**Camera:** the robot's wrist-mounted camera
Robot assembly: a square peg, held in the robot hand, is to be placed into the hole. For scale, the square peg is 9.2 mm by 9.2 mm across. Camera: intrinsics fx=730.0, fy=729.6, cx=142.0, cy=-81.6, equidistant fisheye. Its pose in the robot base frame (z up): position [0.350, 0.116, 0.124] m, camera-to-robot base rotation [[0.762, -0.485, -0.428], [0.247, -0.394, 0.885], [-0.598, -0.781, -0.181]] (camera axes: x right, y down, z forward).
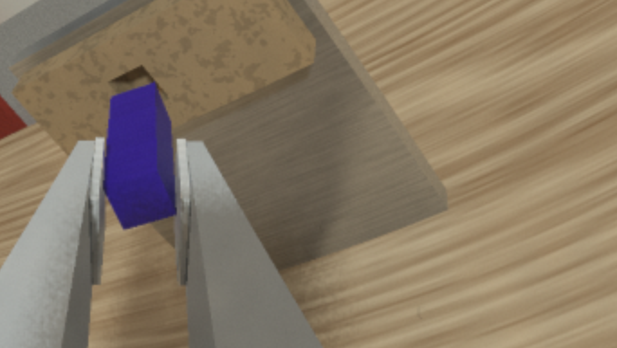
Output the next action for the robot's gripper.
Tilt the square peg's back end 10 deg to the left and 15 deg further from the camera, pivoting on its leading end. Twist it 16 deg anticlockwise, as seen from its back end. Move the square peg 2.0 mm to the left and 2.9 mm further from the camera. Then guide it straight in.
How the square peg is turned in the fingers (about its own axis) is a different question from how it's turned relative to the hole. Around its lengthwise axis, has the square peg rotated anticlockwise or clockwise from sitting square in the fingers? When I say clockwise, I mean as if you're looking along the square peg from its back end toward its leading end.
Anticlockwise
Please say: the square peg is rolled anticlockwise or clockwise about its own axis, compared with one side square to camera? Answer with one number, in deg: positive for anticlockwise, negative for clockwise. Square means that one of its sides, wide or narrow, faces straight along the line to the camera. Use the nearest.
21
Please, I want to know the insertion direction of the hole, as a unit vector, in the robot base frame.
[0.00, 1.00, 0.00]
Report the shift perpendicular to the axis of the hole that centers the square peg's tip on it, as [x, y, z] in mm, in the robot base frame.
[-3.5, 0.0, 0.0]
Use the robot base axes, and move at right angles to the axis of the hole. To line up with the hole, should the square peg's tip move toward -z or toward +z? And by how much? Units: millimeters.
0.0 mm
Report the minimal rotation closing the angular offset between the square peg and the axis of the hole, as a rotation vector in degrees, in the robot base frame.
[0, 0, -18]
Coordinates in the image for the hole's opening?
(138, 90)
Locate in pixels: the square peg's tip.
(141, 108)
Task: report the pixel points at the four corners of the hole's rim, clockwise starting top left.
(106, 82), (142, 64), (169, 98), (134, 114)
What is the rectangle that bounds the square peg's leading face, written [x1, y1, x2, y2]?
[110, 82, 170, 134]
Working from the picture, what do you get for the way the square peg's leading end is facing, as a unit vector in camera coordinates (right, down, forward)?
[0.00, -0.23, 0.97]
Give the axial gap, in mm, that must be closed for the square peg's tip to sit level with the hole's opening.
8.5 mm
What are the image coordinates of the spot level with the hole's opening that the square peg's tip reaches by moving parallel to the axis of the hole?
(151, 83)
